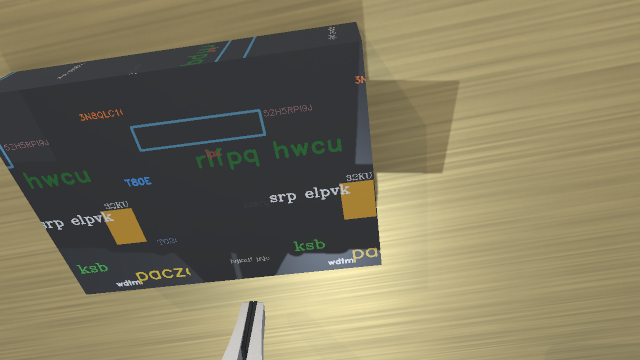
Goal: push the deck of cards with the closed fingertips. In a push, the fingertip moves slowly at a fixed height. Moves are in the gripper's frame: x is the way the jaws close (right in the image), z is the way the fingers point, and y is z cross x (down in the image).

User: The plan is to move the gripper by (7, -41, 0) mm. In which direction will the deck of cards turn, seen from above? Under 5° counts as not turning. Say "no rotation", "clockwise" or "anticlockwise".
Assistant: anticlockwise
